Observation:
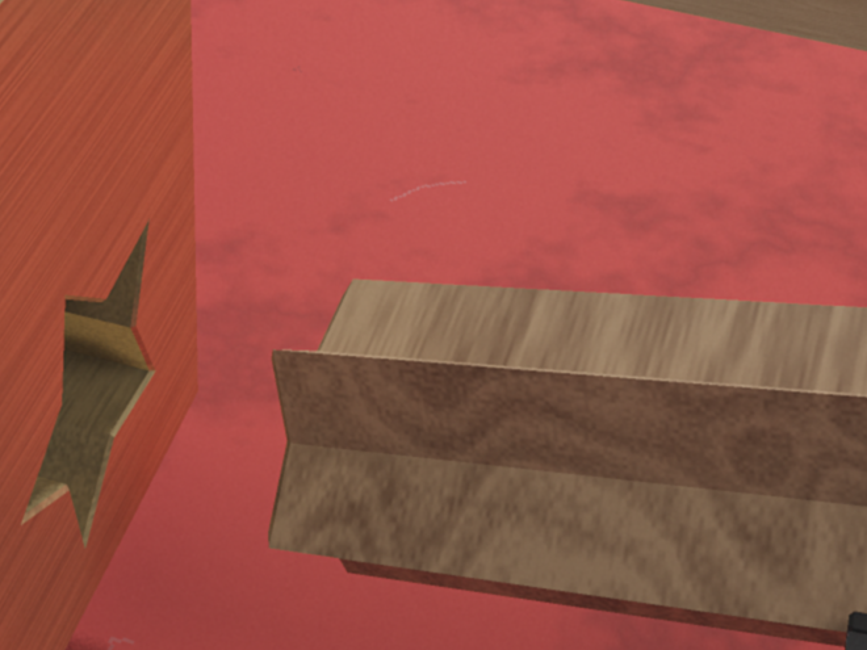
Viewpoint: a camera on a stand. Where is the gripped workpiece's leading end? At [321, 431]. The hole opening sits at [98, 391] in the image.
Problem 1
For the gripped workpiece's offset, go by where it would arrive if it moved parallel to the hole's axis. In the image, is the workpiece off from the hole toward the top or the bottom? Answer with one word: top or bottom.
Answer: top
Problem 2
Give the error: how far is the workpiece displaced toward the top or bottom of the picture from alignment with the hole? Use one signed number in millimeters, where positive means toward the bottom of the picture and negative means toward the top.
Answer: -2 mm
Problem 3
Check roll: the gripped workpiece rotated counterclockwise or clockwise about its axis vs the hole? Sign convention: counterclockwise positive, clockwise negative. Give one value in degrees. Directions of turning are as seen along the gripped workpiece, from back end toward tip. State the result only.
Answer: 1
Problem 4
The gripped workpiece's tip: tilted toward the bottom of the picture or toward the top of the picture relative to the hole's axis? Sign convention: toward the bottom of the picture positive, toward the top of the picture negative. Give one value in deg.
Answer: 7
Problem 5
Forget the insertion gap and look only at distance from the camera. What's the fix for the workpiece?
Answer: Move it away from the camera.
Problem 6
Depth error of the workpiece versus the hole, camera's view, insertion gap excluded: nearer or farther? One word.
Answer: nearer
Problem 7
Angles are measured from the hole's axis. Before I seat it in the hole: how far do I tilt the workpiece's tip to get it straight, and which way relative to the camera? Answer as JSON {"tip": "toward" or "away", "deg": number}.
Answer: {"tip": "toward", "deg": 15}
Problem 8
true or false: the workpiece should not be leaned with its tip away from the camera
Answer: true
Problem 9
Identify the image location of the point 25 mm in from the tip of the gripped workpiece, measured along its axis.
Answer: [496, 449]
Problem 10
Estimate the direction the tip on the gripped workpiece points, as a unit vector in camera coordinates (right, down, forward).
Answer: [-0.86, -0.02, 0.50]
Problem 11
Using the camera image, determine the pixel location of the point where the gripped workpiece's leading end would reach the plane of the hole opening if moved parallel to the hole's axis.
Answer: [97, 374]
